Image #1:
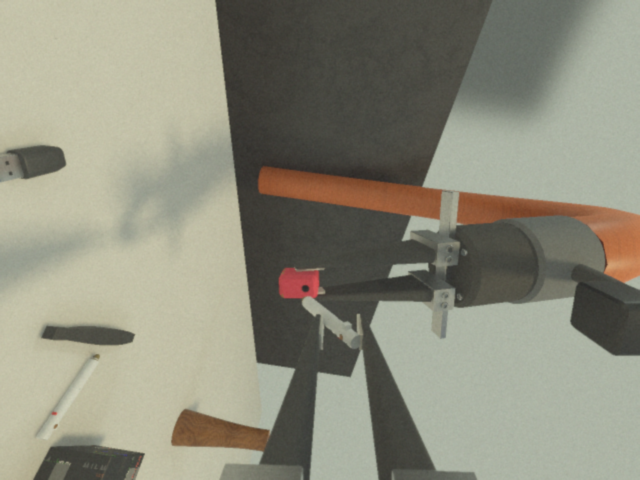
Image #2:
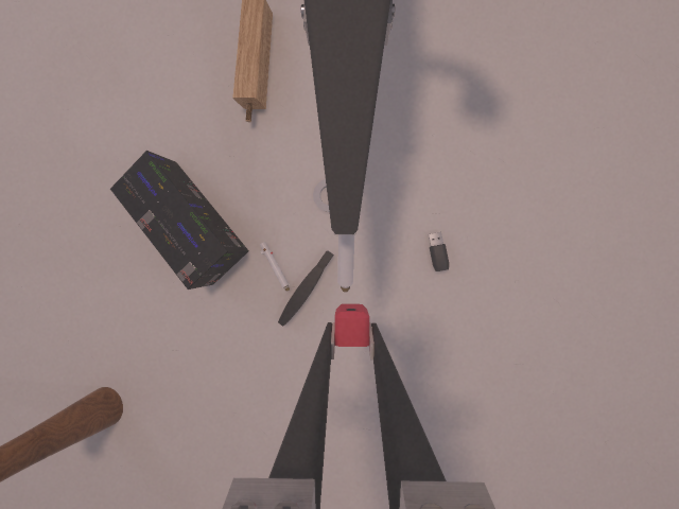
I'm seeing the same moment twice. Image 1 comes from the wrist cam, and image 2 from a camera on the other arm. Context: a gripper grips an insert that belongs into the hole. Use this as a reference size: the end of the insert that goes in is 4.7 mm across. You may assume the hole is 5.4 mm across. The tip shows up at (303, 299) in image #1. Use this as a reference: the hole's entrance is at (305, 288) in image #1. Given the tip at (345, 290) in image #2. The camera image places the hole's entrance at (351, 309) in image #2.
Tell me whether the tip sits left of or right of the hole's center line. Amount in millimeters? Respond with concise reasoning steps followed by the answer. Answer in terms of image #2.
Tip at (345, 290), hole at (351, 309)
Gap along the axis ≈ 9.5 mm
Pushed straight in, it lands at (345, 309)
Its miss has a component of 5.8 px left
Scale that way ≈ 2.01 px/mm
Offset = 5.8 / 2.01 = 2.9 mm
=> 2.9 mm left

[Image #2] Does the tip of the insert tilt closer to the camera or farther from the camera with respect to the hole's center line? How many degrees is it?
32° farther
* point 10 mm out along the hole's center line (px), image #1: (303, 295)
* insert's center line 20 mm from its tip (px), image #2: (346, 257)
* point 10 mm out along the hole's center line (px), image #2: (351, 289)
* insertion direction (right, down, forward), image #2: [0.00, 1.00, 0.00]
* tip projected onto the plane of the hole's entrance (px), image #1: (305, 292)
